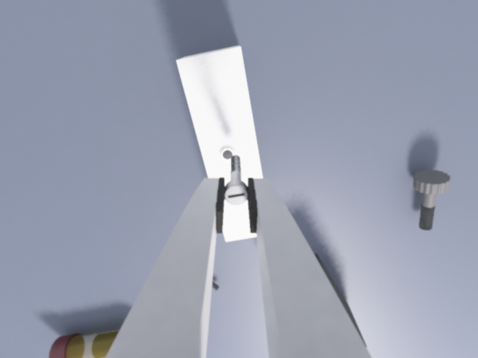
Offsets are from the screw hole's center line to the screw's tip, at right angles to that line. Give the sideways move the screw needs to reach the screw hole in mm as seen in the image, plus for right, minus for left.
-4 mm
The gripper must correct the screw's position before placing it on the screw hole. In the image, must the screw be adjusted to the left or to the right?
To the left
